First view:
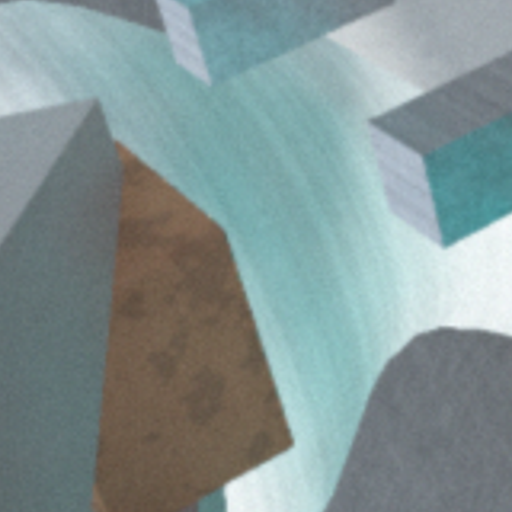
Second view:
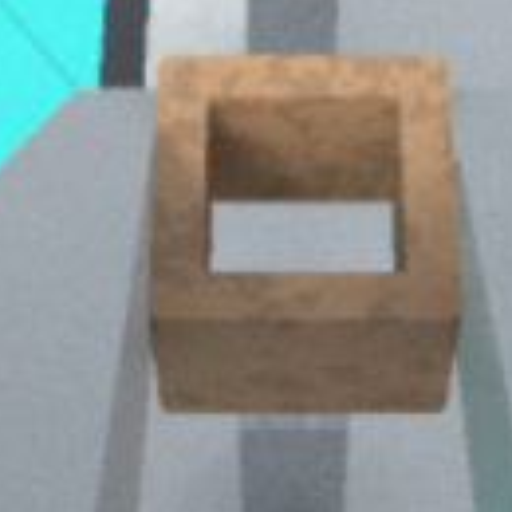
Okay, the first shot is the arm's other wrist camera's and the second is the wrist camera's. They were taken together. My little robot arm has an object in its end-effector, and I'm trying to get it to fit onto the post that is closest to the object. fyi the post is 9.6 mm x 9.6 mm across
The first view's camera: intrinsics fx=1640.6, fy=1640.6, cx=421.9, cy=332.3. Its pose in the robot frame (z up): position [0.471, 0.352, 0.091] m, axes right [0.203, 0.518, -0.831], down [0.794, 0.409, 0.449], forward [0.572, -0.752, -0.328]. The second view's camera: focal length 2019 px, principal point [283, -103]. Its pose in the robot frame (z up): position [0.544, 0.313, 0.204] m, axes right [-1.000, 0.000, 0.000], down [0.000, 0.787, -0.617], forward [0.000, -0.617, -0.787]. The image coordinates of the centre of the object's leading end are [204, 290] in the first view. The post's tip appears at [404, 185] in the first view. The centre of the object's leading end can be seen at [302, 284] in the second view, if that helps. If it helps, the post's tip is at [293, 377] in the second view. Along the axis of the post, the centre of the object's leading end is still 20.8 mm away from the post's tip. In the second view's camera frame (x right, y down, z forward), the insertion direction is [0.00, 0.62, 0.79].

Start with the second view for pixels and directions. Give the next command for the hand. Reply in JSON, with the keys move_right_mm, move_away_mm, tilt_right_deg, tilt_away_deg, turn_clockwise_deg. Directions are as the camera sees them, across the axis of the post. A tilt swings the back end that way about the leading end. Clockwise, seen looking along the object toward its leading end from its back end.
{"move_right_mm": -0.7, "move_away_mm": 1.6, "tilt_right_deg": 0, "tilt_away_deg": 0, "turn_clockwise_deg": 0}
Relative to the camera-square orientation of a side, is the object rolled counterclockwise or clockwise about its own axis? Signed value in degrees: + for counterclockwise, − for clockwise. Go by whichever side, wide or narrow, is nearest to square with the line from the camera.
1
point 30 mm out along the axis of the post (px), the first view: [100, 338]
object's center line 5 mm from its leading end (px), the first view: [151, 317]
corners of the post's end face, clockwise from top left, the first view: [366, 121], [421, 156], [444, 249], [389, 211]
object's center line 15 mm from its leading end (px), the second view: [304, 189]
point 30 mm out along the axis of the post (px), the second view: [294, 208]
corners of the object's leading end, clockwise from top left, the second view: [168, 163], [434, 163], [448, 415], [158, 415]
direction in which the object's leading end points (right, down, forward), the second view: [0.00, 0.61, 0.79]
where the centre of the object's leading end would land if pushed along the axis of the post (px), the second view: [300, 395]
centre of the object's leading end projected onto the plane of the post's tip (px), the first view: [412, 185]
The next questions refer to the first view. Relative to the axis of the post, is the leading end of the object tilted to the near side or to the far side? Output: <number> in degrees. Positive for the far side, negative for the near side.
0
